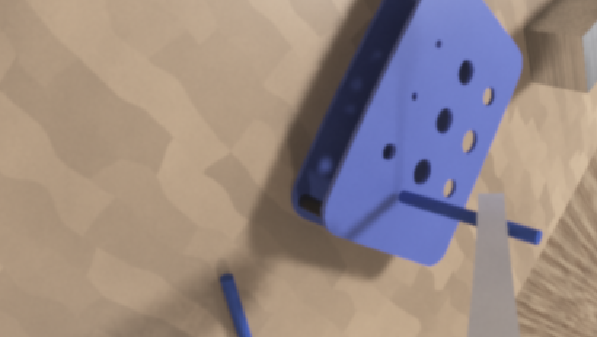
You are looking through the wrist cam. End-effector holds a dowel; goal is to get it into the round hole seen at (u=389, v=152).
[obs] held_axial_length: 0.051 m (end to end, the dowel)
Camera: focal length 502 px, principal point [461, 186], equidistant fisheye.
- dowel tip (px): [402, 196]
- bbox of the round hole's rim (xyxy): [383, 143, 395, 160]
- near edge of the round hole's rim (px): [384, 149]
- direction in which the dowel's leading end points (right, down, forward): [-0.82, -0.22, 0.53]
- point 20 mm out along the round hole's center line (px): [437, 167]
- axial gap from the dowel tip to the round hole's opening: 2.0 mm
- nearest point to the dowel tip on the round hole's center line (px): [394, 153]
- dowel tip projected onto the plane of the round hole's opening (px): [398, 194]

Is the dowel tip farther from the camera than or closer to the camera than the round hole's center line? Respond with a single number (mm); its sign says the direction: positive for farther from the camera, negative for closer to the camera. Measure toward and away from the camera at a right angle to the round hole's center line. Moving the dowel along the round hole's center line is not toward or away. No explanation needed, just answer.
11.3

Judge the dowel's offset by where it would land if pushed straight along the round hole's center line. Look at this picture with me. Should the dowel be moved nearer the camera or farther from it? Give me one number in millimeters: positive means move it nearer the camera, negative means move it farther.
+11.3 mm

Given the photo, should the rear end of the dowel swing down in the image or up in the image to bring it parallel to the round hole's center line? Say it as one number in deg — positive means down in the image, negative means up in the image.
3.2

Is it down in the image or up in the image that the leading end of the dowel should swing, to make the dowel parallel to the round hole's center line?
up
